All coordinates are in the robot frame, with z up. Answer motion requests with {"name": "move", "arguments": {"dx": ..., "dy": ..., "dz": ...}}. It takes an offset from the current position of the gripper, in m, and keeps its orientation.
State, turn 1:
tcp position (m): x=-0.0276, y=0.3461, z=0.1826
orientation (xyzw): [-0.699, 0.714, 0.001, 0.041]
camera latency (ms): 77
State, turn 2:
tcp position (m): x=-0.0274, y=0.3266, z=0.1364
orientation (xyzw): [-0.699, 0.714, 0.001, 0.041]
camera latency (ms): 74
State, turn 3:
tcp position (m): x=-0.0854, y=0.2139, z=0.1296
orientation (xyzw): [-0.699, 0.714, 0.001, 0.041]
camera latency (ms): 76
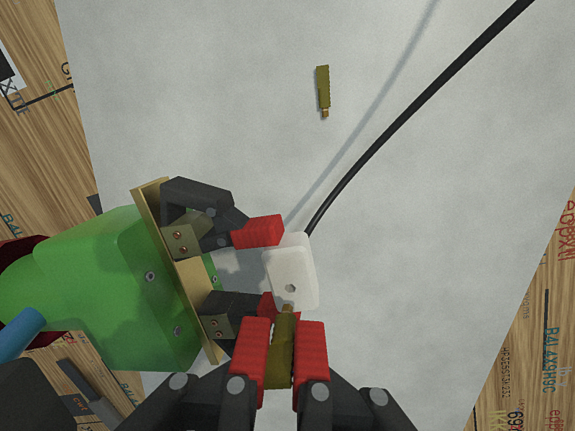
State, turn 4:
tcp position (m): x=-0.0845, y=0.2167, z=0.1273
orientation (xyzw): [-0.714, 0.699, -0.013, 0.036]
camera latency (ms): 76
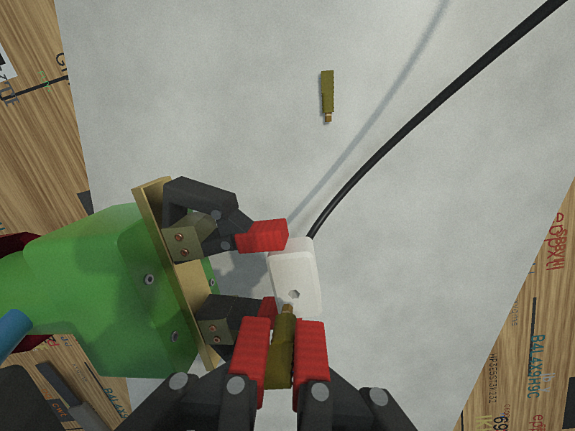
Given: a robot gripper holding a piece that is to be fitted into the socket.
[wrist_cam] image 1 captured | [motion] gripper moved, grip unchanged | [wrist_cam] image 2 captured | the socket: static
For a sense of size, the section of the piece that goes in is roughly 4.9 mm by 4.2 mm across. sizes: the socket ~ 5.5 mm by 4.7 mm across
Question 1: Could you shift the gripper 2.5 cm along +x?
{"name": "move", "arguments": {"dx": 0.0250, "dy": 0.0000, "dz": 0.0000}}
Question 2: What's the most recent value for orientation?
[-0.714, 0.699, -0.013, 0.036]
